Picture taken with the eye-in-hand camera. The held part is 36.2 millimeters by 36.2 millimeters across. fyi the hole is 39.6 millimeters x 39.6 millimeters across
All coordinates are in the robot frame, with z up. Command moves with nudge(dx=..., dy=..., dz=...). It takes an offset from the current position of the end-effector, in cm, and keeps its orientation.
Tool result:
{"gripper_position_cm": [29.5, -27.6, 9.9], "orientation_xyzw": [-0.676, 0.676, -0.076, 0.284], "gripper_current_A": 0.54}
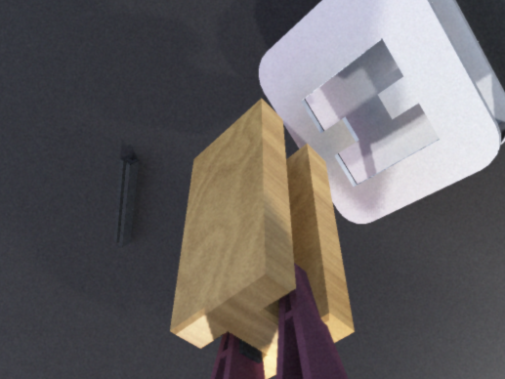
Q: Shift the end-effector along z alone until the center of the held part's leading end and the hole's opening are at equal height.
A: nudge(dx=0.0, dy=0.0, dz=-1.9)
